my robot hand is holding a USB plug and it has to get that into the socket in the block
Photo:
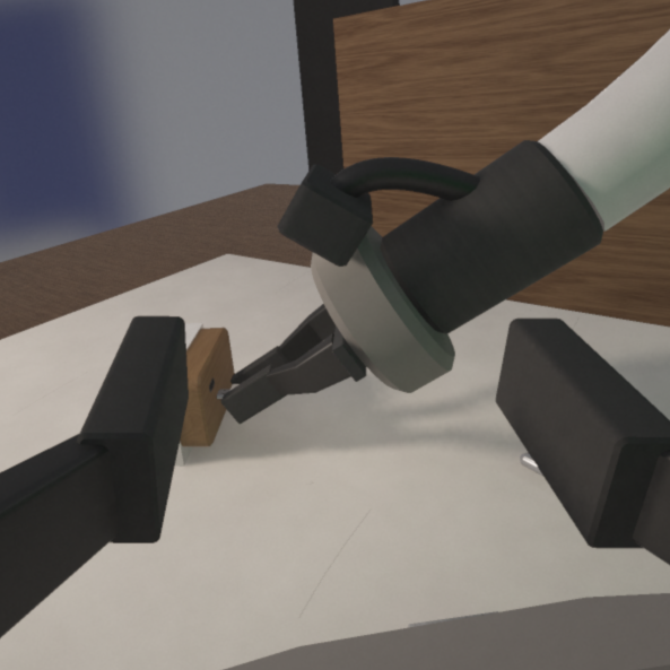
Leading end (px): [218, 394]
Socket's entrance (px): [211, 385]
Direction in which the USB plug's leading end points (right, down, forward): [-0.98, 0.06, 0.21]
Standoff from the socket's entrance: 3.4 mm
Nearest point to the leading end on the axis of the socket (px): [217, 384]
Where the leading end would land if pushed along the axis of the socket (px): [211, 394]
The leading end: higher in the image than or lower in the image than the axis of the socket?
Lower
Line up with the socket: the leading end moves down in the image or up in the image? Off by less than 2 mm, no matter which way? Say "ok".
Up
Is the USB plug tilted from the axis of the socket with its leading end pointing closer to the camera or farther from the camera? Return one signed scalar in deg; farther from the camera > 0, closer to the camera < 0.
0
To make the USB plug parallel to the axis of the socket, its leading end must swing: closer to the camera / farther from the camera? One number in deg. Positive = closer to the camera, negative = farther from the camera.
0
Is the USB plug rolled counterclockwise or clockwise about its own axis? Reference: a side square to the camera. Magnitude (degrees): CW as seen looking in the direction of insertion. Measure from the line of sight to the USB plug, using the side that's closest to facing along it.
Unclear from this view: somewhere between 5° counterclockwise and 39° counterclockwise. A closer look or another angle would help.
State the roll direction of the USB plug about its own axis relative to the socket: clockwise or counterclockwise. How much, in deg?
Unclear from this view: somewhere between 12° clockwise and 22° counterclockwise. A closer look or another angle would help.
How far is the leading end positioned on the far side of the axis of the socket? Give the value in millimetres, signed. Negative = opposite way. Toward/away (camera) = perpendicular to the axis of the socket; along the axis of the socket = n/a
-0.1
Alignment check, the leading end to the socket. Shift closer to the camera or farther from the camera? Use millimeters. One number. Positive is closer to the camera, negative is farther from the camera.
-0.1
